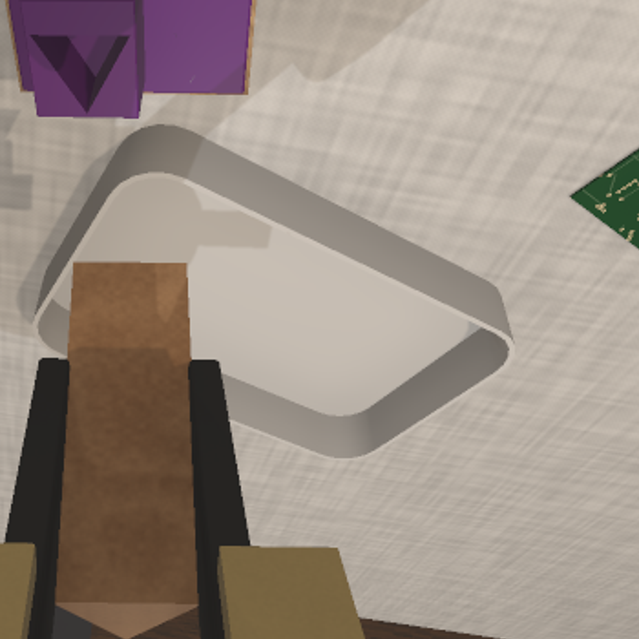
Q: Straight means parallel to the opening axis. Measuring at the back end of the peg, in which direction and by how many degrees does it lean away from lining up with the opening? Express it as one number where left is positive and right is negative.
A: -6°

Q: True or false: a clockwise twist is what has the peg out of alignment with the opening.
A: True

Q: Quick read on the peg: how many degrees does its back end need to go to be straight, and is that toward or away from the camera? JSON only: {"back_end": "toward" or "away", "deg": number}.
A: {"back_end": "toward", "deg": 2}

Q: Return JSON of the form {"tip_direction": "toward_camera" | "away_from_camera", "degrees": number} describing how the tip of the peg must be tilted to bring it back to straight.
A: {"tip_direction": "away_from_camera", "degrees": 2}

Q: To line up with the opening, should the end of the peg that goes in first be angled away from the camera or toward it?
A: away

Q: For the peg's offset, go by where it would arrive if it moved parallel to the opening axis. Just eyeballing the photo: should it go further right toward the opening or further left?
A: It should go further left.

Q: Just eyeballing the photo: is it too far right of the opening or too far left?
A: It's too far right.
